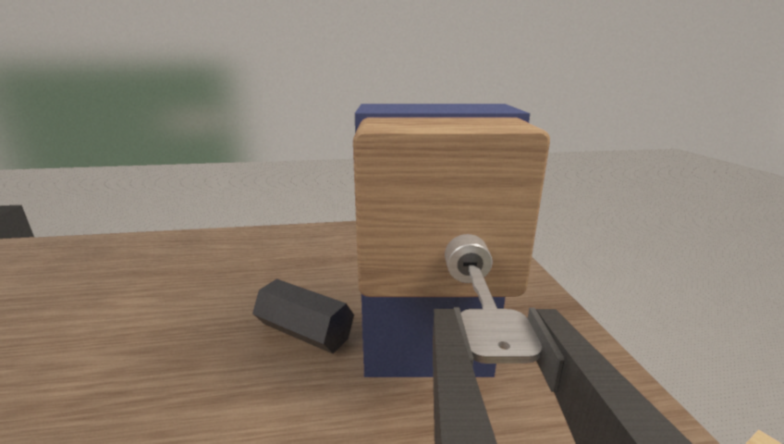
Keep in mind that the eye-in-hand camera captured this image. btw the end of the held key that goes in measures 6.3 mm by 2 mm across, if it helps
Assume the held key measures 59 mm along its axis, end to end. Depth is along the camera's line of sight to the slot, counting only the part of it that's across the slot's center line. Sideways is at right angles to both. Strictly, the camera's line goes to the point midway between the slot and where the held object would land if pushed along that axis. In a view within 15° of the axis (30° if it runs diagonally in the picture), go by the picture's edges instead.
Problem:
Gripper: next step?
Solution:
It's lined up and straight, so slide it straight in.
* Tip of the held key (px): [471, 267]
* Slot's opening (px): [470, 264]
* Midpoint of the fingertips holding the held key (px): [492, 322]
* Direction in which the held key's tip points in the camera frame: [-0.01, -0.39, 0.92]
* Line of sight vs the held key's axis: 31.8°
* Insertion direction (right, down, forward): [0.00, -0.39, 0.92]
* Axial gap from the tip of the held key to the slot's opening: 0.32 cm
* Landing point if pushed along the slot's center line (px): [470, 264]
